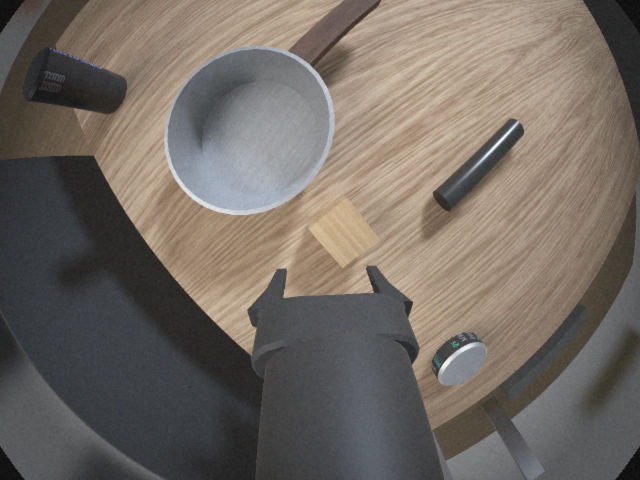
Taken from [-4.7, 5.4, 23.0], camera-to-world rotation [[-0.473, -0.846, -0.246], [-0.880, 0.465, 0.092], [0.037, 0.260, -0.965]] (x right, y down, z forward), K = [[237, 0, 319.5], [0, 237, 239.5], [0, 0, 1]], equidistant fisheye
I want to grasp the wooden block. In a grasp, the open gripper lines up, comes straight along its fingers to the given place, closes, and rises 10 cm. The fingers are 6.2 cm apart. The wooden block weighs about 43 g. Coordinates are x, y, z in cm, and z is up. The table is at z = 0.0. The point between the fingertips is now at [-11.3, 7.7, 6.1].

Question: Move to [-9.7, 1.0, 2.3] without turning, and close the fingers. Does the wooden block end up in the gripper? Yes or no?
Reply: No

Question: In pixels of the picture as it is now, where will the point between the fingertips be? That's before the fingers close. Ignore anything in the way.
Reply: [380, 204]
